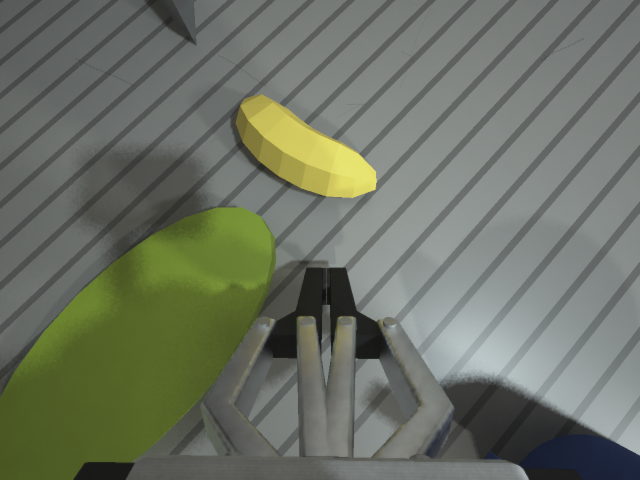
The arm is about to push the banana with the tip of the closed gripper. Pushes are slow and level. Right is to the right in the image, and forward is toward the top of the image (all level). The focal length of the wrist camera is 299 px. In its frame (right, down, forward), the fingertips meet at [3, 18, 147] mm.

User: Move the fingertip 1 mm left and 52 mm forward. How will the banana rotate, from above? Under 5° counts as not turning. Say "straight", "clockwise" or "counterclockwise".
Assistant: counterclockwise
